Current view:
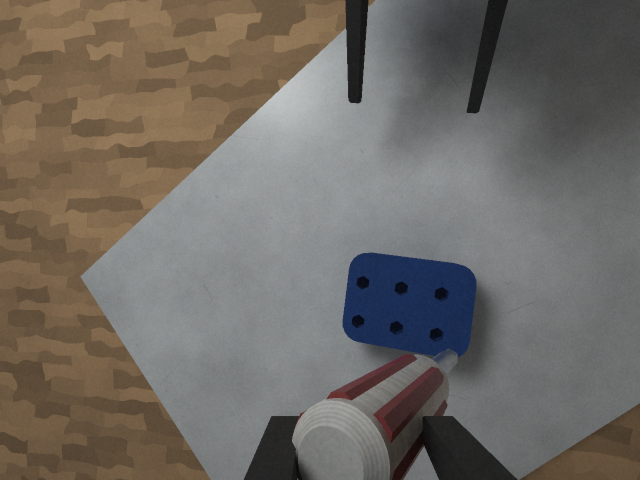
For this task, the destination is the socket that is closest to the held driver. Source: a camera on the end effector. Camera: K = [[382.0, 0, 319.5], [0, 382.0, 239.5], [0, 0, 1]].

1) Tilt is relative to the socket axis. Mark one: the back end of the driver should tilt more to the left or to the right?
right

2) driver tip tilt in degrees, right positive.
14

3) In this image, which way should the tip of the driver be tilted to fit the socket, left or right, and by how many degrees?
Left, 14 degrees

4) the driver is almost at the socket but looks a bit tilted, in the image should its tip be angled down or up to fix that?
its tip should be angled up.

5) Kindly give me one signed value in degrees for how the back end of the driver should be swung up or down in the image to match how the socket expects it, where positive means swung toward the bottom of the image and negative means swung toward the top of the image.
+6°

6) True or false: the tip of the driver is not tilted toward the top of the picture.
True

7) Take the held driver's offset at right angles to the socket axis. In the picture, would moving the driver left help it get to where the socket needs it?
Yes

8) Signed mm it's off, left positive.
-2.5 mm

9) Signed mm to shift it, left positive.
2.5 mm

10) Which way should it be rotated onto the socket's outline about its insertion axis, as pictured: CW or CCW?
CW

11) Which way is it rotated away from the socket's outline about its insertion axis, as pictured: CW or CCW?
CCW
